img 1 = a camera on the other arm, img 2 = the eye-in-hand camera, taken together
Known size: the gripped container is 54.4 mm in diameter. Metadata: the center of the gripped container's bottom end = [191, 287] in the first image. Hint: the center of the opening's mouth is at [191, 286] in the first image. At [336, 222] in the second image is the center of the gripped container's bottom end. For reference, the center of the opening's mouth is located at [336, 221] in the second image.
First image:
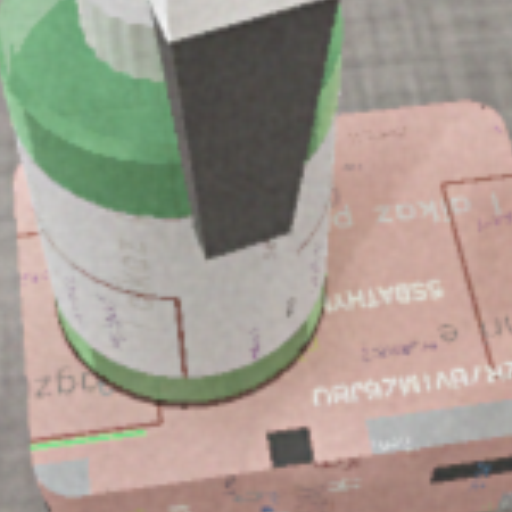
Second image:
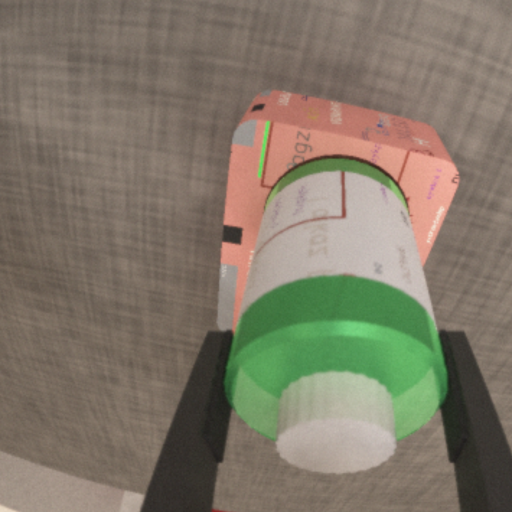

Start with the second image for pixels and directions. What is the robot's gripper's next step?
It's lined up and straight, so guide it straight in.
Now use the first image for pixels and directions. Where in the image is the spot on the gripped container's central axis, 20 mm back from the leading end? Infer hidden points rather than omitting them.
[186, 232]
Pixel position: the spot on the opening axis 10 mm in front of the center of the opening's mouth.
[188, 260]
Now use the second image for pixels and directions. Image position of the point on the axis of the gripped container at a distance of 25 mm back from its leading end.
[336, 262]
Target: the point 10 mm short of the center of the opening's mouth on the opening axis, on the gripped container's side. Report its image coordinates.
[336, 236]
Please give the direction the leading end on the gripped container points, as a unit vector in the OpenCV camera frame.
[0.00, -0.65, 0.76]
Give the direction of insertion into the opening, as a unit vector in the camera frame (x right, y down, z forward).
[0.00, -0.65, 0.76]
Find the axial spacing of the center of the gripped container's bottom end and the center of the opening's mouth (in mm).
0.2
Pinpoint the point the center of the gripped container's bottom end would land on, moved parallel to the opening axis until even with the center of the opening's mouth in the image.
[336, 221]
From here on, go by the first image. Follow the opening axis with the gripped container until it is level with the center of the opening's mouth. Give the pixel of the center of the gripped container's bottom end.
[191, 287]
